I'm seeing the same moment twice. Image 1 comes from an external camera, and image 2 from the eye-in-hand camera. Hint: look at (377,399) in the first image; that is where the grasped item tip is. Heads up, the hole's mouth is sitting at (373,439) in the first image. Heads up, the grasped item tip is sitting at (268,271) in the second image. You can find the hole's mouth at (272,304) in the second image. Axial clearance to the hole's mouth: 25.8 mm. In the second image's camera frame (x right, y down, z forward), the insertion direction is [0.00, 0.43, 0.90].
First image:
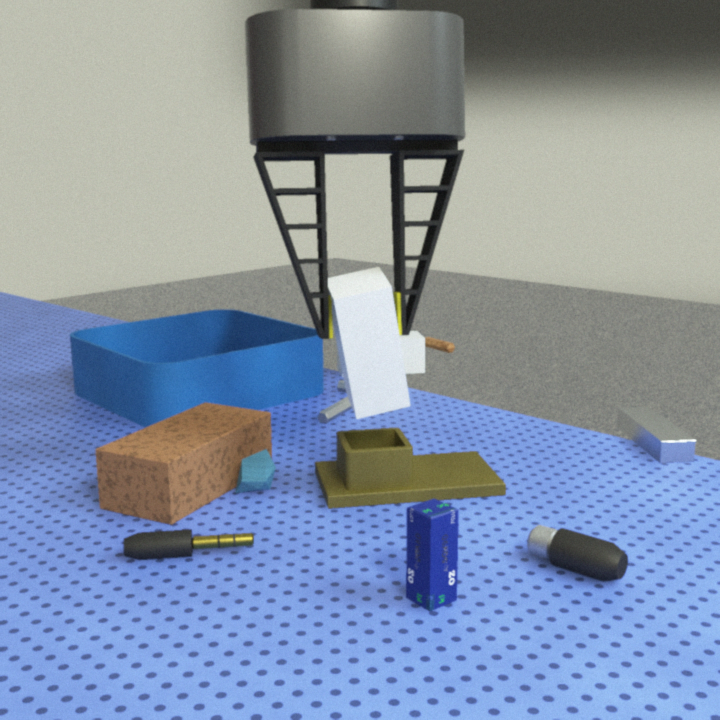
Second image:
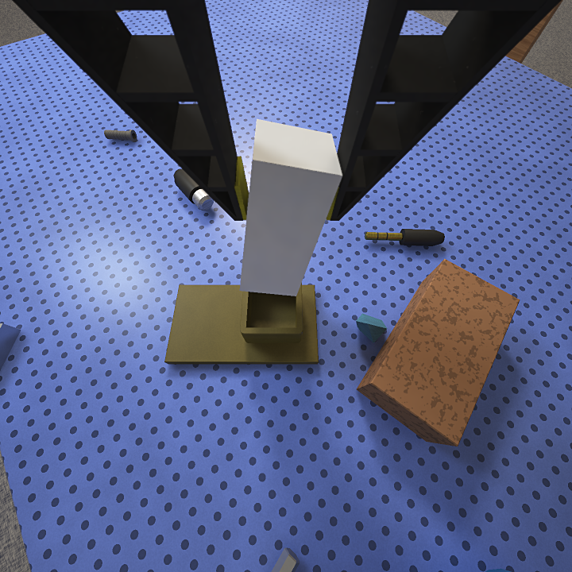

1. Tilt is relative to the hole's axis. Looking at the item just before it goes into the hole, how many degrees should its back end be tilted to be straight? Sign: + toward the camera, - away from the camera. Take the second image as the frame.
+9.9°
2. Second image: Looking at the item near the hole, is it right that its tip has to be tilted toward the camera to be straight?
No
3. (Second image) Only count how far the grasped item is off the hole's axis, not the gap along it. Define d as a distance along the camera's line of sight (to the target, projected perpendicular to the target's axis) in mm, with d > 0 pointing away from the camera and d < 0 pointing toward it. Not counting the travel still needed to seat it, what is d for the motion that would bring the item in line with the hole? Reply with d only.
-9.1
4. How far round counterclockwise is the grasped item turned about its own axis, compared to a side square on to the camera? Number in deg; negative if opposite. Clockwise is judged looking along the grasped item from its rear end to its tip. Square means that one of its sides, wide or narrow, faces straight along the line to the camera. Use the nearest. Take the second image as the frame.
+8.3
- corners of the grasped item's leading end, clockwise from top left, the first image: (346,393), (397,381), (410,406), (356,419)
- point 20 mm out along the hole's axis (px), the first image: (373,405)
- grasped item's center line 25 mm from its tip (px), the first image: (370,360)
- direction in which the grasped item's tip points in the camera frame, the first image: [0.16, 0.88, 0.45]
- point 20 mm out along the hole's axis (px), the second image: (270,290)
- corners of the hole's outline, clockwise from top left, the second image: (249,282), (296,282), (296,327), (246,327)
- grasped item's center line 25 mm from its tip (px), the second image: (276,239)
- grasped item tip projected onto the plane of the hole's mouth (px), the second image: (271,291)
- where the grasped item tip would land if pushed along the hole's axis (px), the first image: (377,444)
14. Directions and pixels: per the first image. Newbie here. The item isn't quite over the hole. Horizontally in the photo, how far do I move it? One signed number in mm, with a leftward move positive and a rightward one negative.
+2.4 mm
